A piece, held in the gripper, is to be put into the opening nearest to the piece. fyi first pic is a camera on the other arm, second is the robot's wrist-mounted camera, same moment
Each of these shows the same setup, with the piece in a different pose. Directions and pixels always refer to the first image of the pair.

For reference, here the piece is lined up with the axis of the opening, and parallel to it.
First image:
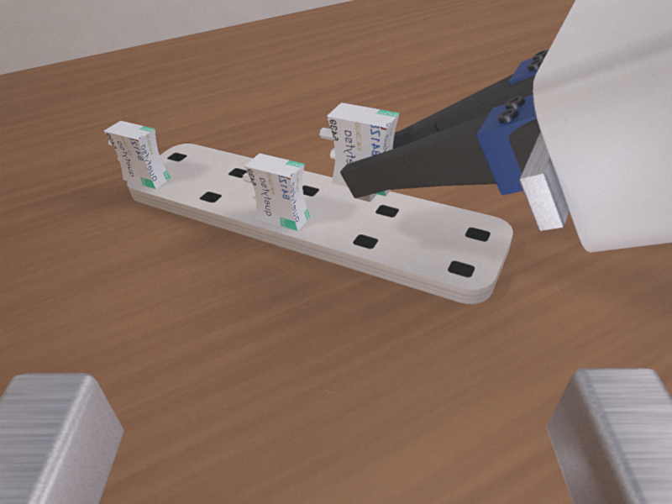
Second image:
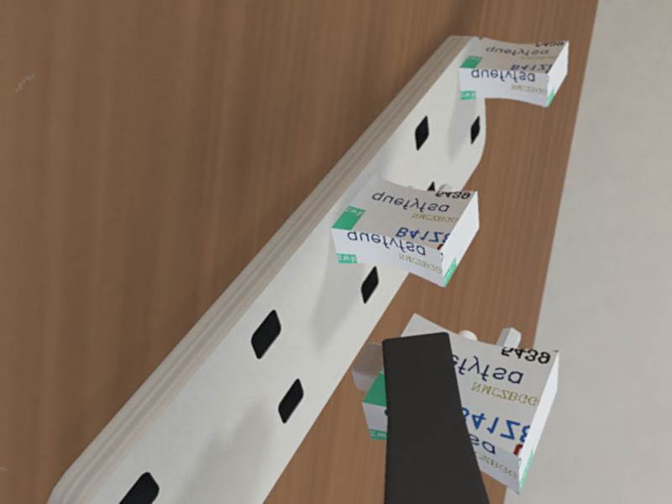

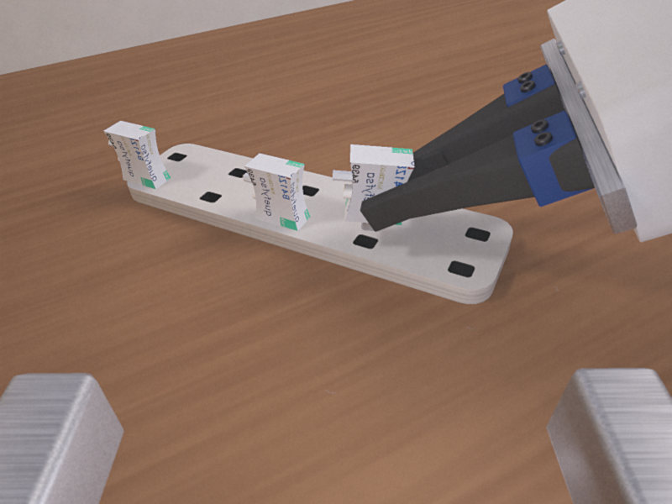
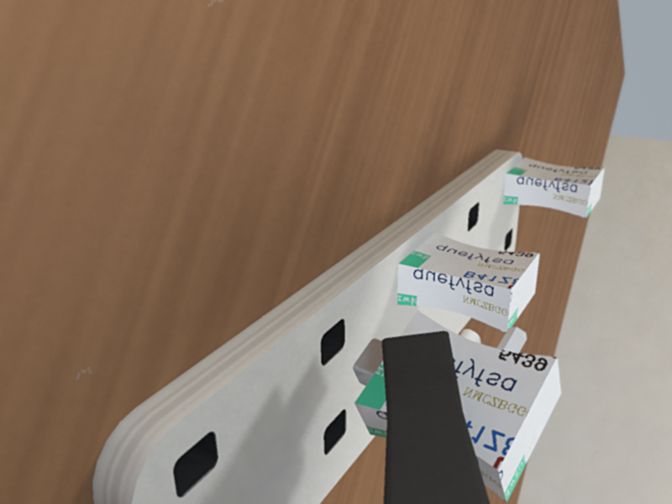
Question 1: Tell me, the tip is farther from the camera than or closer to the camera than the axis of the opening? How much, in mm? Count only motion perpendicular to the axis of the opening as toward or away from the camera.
1.5 mm closer
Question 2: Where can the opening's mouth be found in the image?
(365, 241)
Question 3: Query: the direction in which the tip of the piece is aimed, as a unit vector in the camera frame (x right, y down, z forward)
[-0.06, 0.69, 0.72]
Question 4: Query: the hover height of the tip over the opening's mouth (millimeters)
9.9

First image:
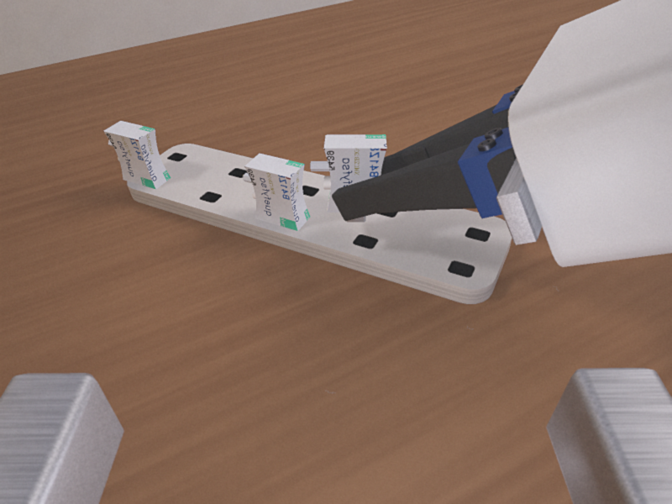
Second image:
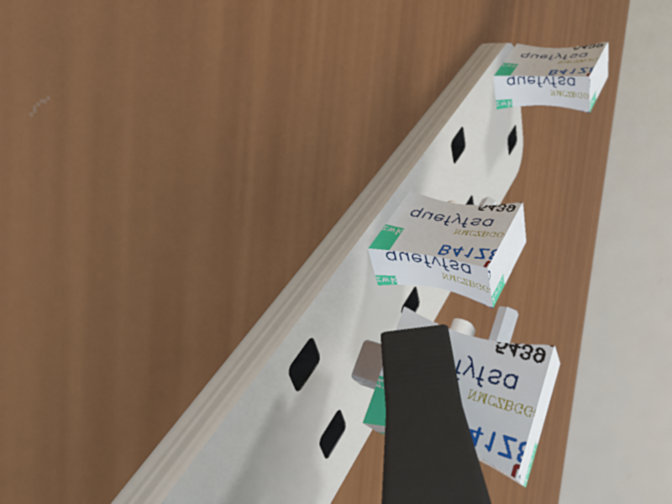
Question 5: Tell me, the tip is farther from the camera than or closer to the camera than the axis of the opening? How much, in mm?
2.1 mm farther
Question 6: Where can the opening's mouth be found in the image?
(365, 241)
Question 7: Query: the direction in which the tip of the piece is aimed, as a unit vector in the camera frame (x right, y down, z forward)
[0.03, 0.78, 0.63]
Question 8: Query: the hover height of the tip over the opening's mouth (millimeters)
11.6

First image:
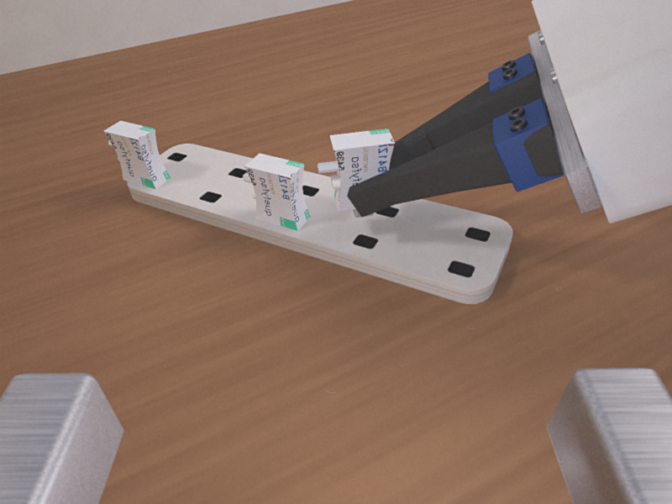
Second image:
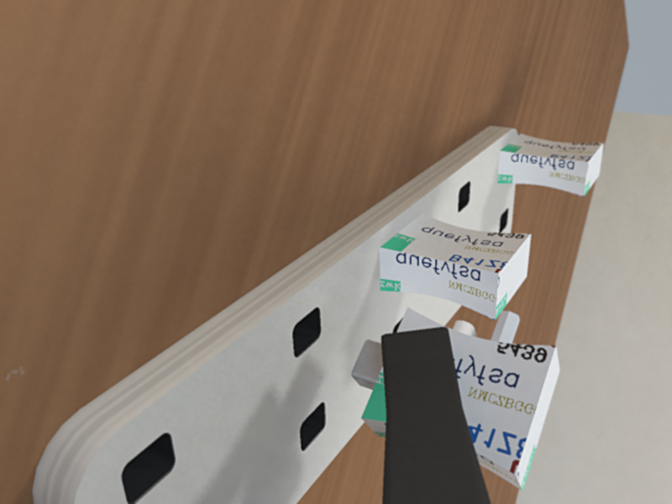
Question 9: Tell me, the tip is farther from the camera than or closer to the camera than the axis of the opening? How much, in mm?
7.0 mm farther
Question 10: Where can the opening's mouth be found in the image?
(365, 241)
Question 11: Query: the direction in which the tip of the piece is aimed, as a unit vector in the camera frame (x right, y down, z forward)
[0.05, 0.74, 0.67]
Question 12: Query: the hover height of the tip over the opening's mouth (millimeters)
10.9

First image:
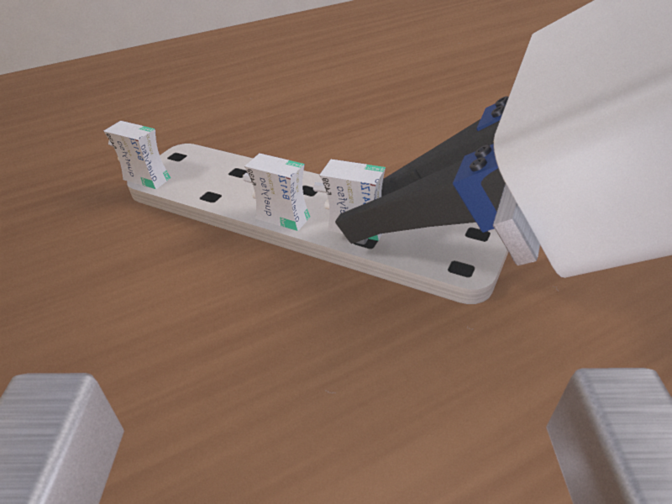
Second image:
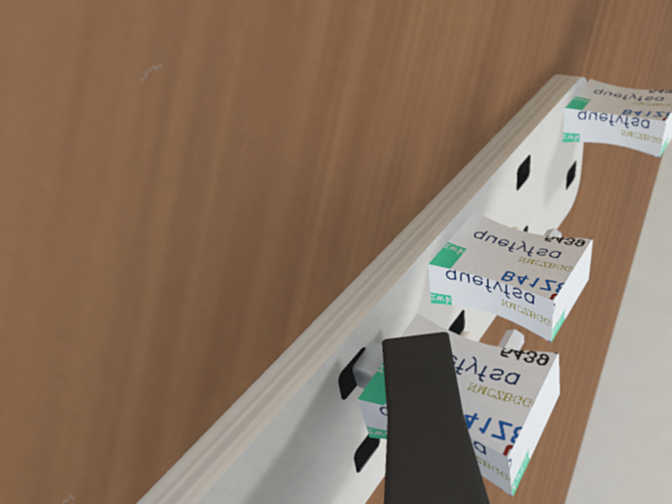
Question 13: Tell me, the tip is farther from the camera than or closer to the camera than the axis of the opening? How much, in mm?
1.7 mm farther
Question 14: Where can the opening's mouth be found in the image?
(365, 241)
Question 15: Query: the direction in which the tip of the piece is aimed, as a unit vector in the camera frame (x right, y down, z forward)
[0.10, 0.72, 0.69]
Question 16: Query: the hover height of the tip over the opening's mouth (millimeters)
0.4
